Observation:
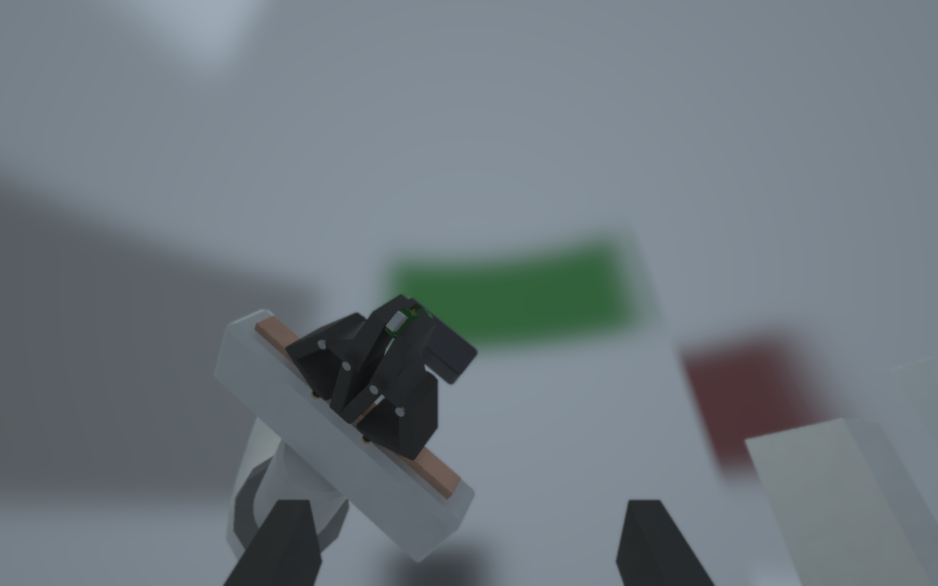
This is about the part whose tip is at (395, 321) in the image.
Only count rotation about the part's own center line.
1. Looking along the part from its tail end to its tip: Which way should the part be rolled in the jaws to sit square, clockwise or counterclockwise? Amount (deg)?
0.0°
